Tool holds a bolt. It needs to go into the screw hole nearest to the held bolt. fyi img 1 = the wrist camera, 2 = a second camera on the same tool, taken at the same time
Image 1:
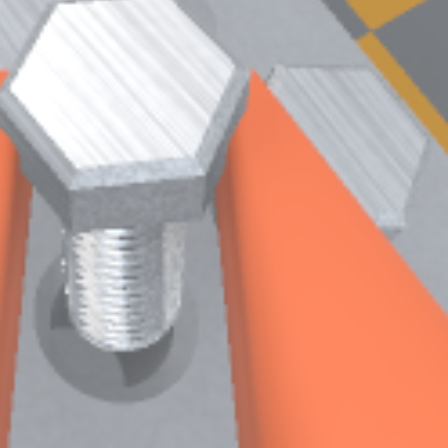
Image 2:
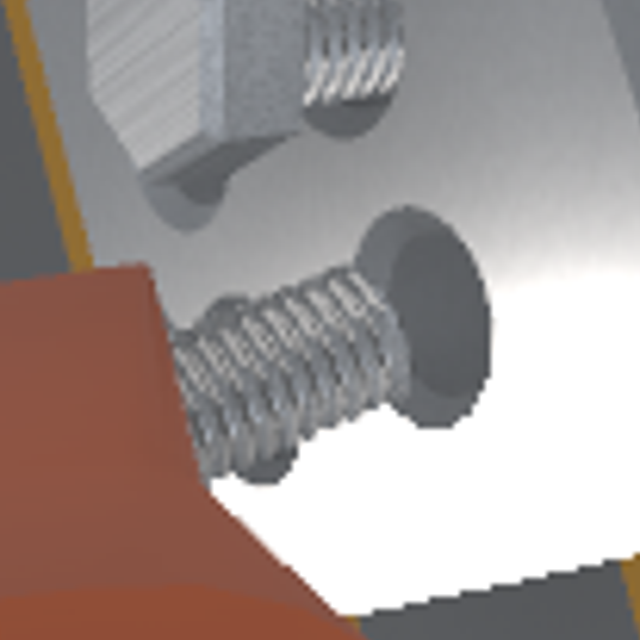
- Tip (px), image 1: (123, 299)
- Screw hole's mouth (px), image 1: (117, 317)
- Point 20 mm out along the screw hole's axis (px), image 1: (199, 202)
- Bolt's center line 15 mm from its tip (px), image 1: (123, 188)
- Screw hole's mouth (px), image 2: (418, 319)
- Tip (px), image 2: (373, 331)
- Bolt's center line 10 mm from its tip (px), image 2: (203, 402)
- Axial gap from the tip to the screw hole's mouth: 2.8 mm
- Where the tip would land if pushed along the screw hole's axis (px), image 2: (415, 322)
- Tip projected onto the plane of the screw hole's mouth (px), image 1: (113, 313)
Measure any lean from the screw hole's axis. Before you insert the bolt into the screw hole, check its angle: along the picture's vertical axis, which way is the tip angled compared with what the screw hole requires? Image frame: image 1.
Down
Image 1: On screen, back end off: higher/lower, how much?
Higher, 5°
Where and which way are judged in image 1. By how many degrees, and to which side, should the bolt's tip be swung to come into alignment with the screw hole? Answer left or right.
14 degrees, left
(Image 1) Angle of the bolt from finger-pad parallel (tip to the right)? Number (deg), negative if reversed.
0
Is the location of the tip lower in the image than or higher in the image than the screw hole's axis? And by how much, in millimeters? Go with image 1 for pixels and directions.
0.2 mm higher
